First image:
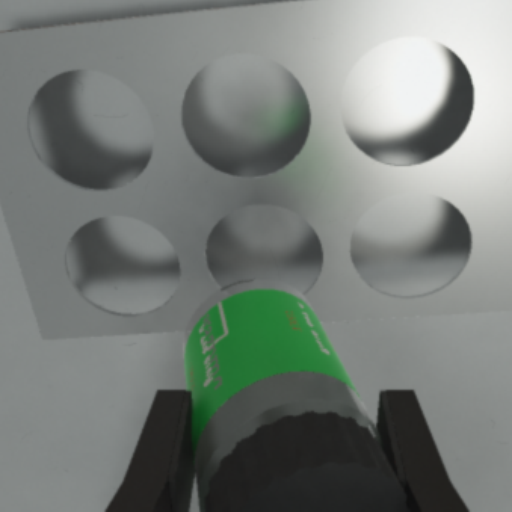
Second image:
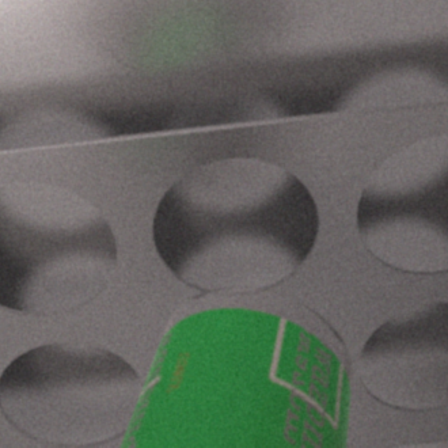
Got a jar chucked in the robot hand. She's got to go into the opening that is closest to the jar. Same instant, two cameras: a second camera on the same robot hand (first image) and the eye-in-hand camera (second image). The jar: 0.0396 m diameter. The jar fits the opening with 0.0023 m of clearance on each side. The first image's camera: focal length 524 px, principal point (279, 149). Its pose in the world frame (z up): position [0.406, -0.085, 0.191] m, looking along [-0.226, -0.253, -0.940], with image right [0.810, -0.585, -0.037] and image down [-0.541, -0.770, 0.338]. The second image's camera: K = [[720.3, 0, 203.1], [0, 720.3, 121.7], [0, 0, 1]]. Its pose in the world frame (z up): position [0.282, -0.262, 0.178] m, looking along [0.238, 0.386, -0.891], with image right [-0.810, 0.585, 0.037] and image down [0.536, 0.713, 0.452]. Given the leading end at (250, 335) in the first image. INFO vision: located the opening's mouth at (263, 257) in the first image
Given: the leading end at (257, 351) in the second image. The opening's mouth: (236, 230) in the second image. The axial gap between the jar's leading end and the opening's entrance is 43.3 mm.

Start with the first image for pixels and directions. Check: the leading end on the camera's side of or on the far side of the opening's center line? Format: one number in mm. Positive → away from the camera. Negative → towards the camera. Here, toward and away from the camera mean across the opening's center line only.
0.0
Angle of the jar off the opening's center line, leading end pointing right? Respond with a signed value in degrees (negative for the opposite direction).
-15
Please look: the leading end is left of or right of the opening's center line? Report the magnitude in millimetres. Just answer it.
left, 1.1 mm
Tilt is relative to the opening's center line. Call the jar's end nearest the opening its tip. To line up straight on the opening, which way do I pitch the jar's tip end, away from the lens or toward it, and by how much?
Toward the lens, 6°
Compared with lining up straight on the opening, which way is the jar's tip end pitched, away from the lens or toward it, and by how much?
Away from the lens, 6°
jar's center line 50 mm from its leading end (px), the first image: (295, 480)
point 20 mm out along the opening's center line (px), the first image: (259, 289)
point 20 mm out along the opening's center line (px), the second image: (242, 279)
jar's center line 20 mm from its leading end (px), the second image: (238, 433)
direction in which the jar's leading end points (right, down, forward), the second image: [0.24, -0.50, 0.84]
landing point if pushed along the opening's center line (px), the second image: (240, 231)
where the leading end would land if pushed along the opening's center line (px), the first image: (260, 257)
